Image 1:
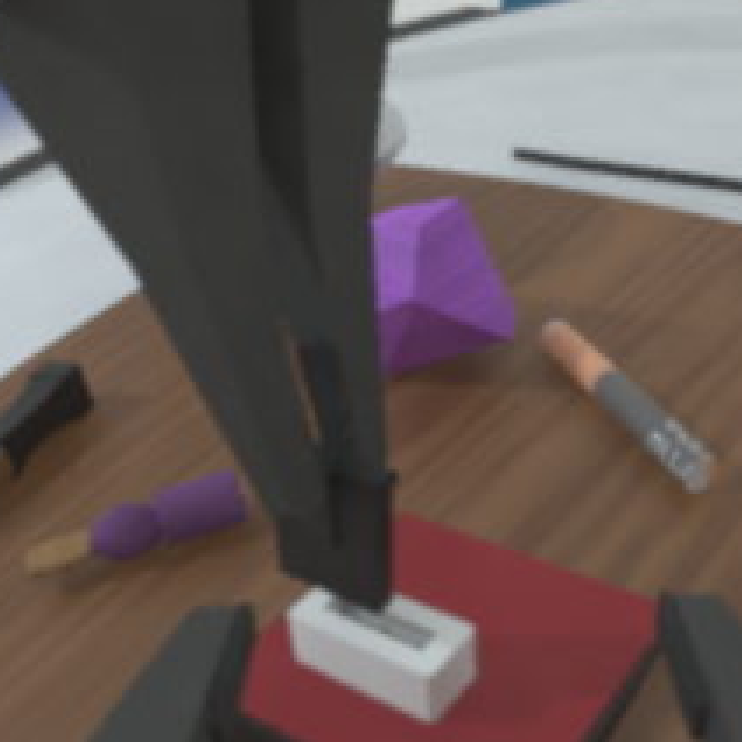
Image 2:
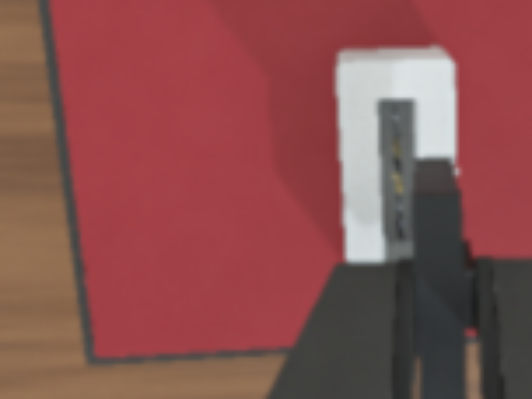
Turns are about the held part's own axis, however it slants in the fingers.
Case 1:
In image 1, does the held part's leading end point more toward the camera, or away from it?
Away
